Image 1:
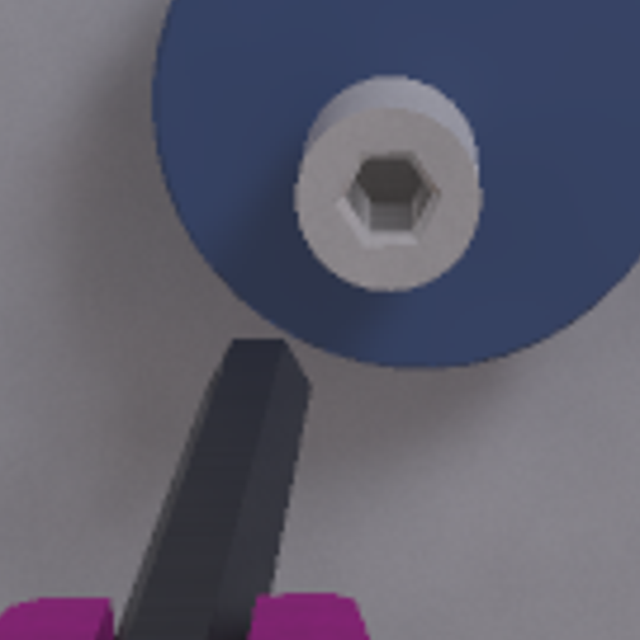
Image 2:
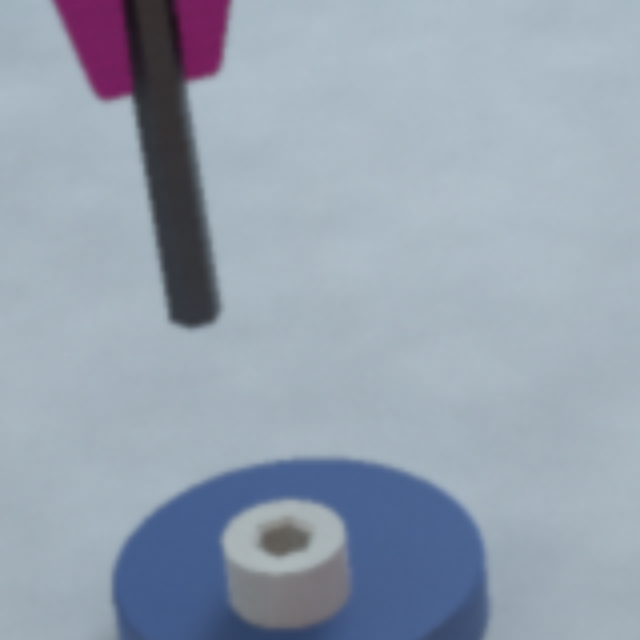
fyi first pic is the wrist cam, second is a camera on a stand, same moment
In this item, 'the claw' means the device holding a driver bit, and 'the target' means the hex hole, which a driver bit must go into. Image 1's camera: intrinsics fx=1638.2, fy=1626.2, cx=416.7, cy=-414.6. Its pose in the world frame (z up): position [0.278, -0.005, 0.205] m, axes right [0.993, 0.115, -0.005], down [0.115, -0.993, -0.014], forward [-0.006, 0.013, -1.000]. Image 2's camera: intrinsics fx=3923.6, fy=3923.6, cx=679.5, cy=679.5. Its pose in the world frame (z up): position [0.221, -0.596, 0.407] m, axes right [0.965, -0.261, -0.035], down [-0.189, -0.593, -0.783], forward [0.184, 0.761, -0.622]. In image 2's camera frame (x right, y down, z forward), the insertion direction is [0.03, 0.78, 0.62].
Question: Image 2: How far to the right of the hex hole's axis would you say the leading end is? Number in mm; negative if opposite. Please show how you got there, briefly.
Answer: Leading end at (196, 318), hex hole at (283, 536)
Gap along the axis ≈ 45.1 mm
Pushed straight in, it lands at (226, 547)
Its miss has a component of 58.1 px to the left
Scale that way ≈ 6.08 px/mm
Offset = 58.1 / 6.08 = 9.6 mm
Final answer: -9.6
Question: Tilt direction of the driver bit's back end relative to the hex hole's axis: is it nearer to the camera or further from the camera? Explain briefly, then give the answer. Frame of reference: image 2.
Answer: Leading end at (196, 318)
50 mm back along its center line: (148, 26)
If it were straight, that would be at (159, 38)
The difference has a component of 14.9 px further from the camera
At about 3.22 px/mm, that's 14.9 / 3.22 = 4.6 mm
Its back end leans asin(4.6 / 50) = 5° that way, so its leading end points nearer to the camera
Final answer: further
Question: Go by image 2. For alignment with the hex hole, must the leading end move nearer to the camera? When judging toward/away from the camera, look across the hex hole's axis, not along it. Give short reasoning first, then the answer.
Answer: Image 2: leading end at (196, 318), hex hole at (283, 536)
Image 1: leading end at (259, 384), hex hole at (388, 198)
Let g be the gap along the axis, d the offset away from image 2's camera, and s the offset to the right in image 2
s ≈ -9.6 mm
In image 2 it looks 35.8 mm out along the axis: 0.81 g + 0.59 d + 0.01 s = 35.8
In image 1 it looks 15.1 mm out along the axis: 0.34 g - 0.93 d + 0.15 s = 15.1
Solving: g = 45.2 mm, d = -1.3 mm
Final answer: no
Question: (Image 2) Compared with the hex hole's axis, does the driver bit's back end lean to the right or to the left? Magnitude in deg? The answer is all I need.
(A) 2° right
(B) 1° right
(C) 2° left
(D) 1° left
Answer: C
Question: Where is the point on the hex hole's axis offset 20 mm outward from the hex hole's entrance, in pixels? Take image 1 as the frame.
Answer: (383, 272)
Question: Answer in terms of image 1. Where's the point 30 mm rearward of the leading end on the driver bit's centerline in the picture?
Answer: (210, 560)
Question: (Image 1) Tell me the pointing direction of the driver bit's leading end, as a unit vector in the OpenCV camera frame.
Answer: [0.01, 0.11, 0.99]
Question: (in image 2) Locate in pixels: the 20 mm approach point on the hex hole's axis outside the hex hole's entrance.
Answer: (271, 437)
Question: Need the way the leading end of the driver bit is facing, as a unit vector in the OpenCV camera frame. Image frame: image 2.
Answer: [0.08, 0.83, 0.55]
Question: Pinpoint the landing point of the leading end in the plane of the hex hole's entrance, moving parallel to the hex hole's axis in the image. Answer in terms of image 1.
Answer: (301, 190)
